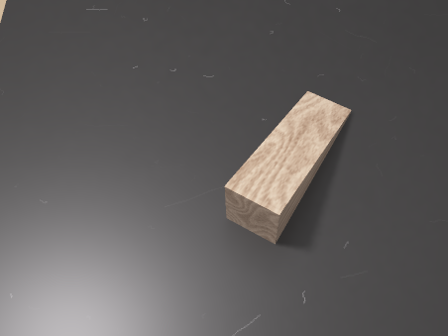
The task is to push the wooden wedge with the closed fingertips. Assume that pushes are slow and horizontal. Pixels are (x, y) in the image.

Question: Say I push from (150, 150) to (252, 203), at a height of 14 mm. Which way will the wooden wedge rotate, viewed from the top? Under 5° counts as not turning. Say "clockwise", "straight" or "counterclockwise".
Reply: counterclockwise
